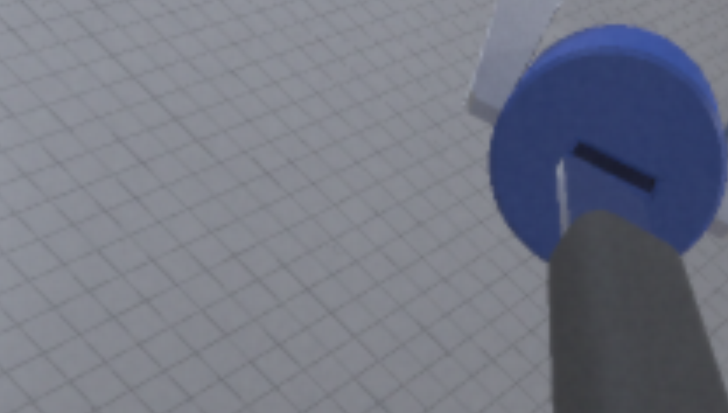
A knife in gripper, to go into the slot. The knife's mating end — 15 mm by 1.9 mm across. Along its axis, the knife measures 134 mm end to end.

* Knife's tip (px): [598, 172]
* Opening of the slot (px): [614, 168]
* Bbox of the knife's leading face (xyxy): [571, 156, 624, 189]
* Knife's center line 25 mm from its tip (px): [606, 220]
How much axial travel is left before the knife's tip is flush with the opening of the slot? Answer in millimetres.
Unclear when looking along the axis: about 12 to 36 mm. A side view would help.
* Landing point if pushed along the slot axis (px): [602, 149]
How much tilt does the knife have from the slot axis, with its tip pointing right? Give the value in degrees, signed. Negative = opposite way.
-5
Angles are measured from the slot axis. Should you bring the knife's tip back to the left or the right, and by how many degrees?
The right, 5°
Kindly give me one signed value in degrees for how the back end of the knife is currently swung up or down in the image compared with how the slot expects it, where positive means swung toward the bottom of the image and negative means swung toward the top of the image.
+3°
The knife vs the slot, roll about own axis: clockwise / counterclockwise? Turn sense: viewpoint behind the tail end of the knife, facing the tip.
Clockwise
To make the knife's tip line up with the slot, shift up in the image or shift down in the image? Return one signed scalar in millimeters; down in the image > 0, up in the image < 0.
3.5
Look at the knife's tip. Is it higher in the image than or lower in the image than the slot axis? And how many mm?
3.5 mm higher
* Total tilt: 6 degrees
